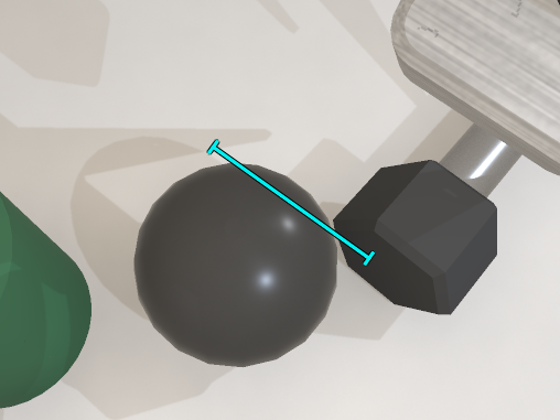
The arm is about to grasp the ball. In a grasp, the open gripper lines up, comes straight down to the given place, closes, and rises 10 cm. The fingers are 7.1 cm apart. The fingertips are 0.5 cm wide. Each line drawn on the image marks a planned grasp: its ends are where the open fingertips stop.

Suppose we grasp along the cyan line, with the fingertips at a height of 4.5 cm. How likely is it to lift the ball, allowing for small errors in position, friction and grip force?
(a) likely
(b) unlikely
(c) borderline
b
